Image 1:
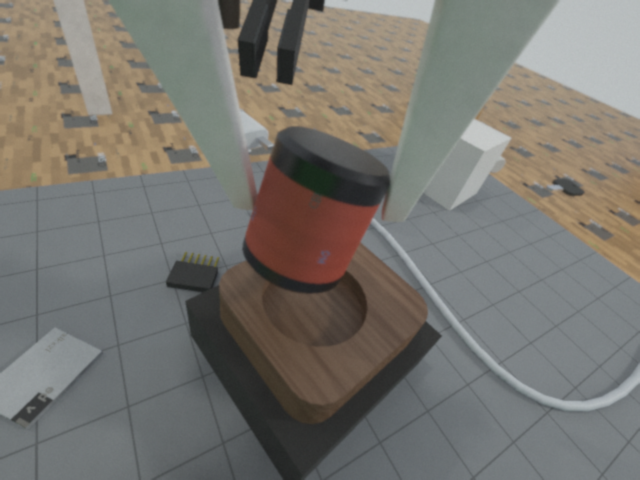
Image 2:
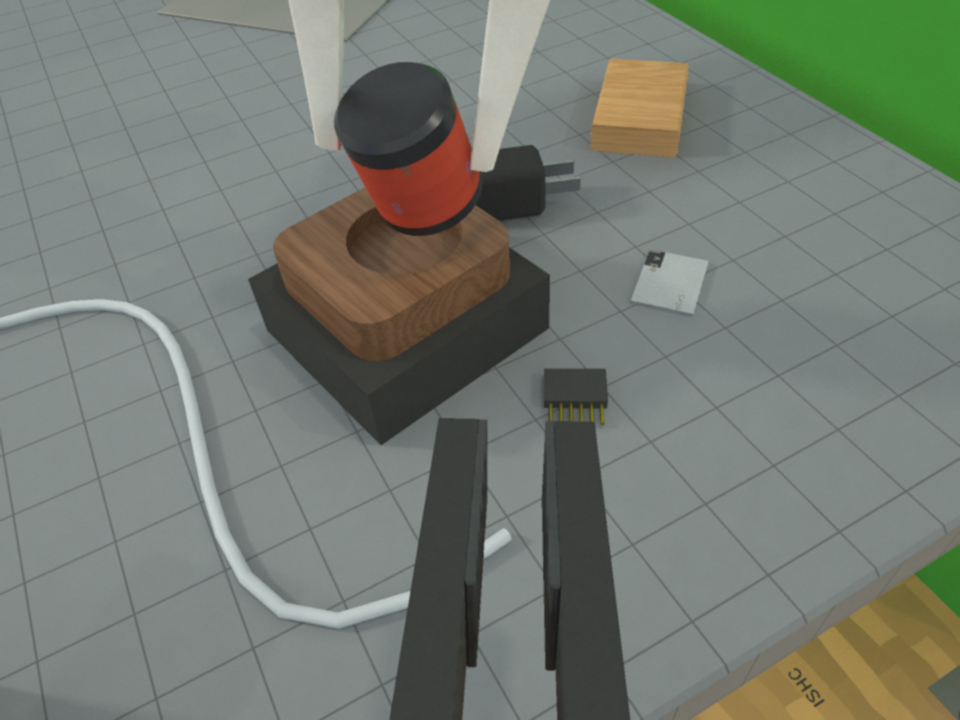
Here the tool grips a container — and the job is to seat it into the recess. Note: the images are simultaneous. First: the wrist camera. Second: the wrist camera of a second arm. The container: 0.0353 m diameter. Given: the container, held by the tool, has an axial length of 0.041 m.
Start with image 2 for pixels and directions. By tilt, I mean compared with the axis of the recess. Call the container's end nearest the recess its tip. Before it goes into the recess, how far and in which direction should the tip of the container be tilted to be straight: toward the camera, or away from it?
11.5° toward the camera

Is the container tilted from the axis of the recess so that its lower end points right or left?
Right

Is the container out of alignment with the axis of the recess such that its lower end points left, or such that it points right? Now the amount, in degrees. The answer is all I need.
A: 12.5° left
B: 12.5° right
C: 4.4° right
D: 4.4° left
B

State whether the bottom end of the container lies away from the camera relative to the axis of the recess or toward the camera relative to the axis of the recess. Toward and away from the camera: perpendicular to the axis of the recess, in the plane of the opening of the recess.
Toward

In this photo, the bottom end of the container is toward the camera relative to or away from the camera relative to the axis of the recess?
Toward
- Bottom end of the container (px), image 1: (291, 262)
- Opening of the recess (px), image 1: (315, 297)
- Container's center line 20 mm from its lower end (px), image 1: (312, 212)
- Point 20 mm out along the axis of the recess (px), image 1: (326, 262)
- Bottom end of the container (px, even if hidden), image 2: (431, 196)
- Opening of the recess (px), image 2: (403, 234)
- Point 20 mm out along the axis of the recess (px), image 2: (396, 186)
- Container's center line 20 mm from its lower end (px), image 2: (412, 153)
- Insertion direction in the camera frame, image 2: [0.06, 0.66, 0.75]
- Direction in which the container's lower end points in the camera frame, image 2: [0.24, 0.45, 0.86]
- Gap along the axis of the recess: 16.6 mm
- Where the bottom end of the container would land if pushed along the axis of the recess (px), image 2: (436, 235)
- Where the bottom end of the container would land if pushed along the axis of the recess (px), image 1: (286, 291)

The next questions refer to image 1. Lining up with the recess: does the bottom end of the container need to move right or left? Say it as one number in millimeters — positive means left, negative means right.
-11.5
